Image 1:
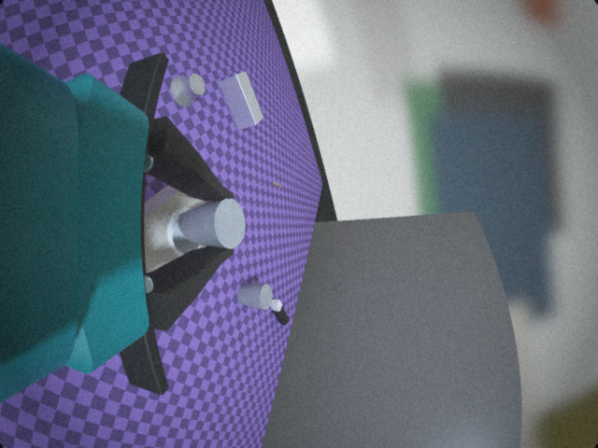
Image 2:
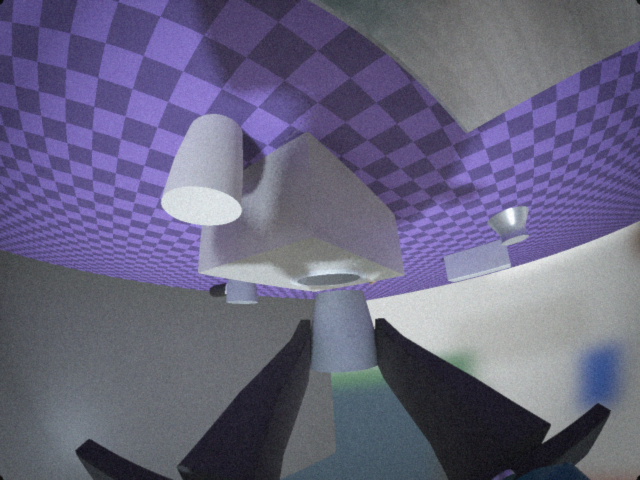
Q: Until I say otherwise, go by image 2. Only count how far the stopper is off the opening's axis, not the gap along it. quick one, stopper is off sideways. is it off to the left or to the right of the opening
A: to the right
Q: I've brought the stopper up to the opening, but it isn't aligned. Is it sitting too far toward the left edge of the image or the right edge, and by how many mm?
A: The right edge, 4.9 mm
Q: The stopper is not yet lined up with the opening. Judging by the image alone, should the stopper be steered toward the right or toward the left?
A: Toward the left
